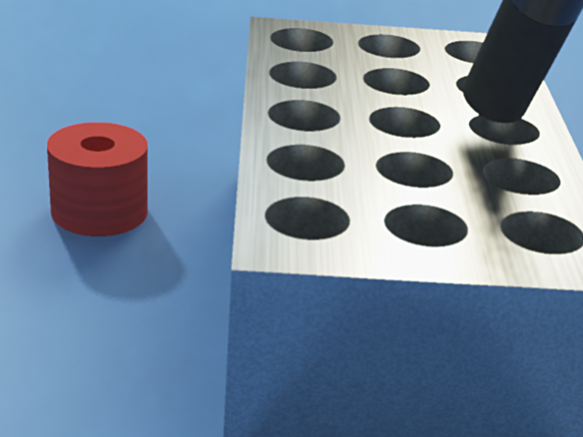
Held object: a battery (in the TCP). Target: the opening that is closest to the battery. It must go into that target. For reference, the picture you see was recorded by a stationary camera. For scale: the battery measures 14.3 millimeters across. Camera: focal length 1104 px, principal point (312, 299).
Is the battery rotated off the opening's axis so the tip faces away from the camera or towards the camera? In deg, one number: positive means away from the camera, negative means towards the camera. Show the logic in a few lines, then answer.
If it were straight, the battery would be seen about 67° from end-on
It's seen about 51° from end-on
Its tail end leans 67 - 51 = 16° towards the camera, so its tip points away from the camera
Answer: +16

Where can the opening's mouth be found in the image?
(504, 128)

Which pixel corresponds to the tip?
(494, 99)

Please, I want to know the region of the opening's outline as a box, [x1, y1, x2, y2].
[468, 113, 540, 145]

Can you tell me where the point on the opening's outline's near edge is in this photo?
(501, 143)

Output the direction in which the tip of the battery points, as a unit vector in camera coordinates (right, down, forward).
[-0.23, 0.57, 0.79]

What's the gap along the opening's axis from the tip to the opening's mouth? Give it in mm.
5.9 mm

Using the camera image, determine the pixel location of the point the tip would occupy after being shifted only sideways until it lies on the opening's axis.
(509, 102)

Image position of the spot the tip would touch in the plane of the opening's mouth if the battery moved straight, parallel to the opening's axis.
(489, 125)

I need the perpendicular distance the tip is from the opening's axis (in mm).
3.2 mm
